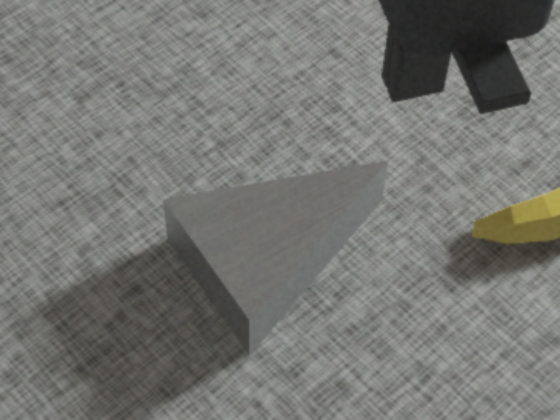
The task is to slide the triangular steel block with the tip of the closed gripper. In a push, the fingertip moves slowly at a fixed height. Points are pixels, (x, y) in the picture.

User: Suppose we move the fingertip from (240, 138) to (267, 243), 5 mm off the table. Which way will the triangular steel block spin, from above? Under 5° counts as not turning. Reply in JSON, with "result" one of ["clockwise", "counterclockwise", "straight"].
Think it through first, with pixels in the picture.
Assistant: In the picture, it goes mostly down.
The center of mass is at (267, 244). Projected to the push's height, it's at (267, 257).
The push's line passes through the center of mass.
Pushing down, through the center of mass, slides it with almost no turn.
Answer: {"result": "straight"}
